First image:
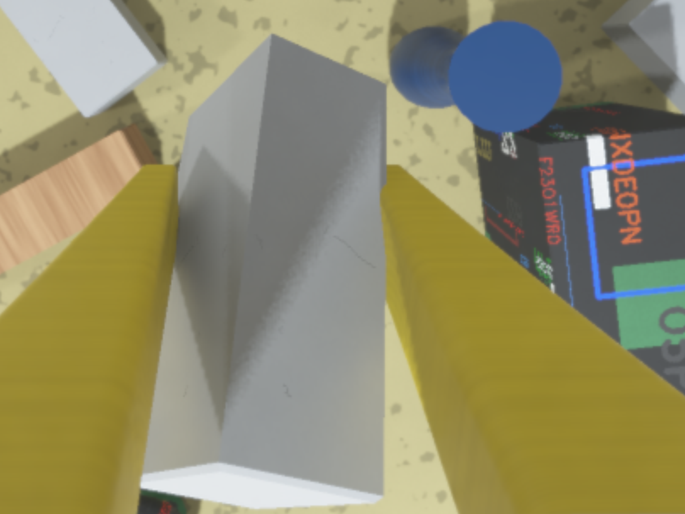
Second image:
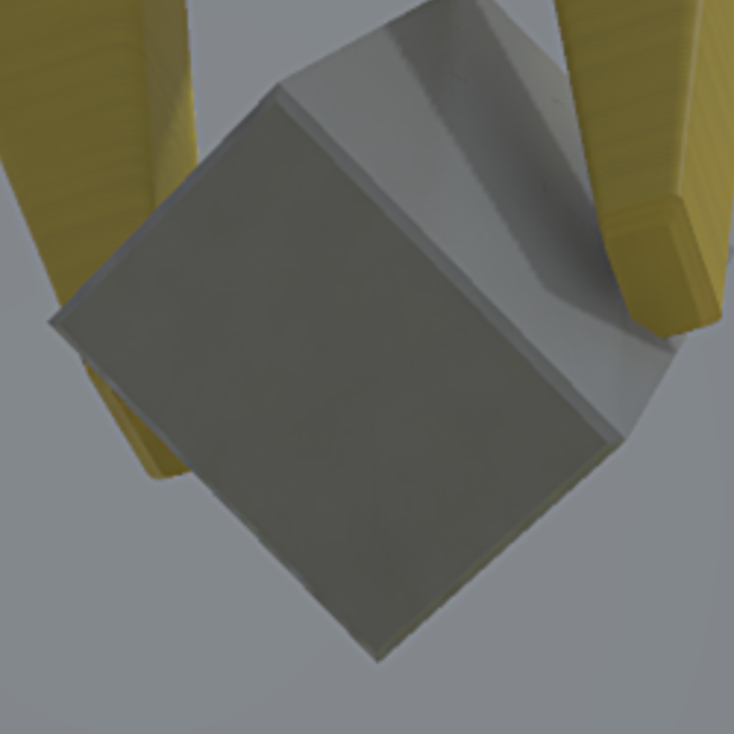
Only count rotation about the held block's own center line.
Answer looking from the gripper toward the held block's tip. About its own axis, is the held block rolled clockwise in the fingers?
yes
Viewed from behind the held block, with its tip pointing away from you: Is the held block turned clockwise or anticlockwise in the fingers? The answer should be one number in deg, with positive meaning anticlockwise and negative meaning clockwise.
-28
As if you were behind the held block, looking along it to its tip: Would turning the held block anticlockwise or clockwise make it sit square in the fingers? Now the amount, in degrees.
28° anticlockwise
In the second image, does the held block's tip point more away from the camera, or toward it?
toward
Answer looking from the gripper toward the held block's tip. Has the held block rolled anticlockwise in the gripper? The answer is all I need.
no
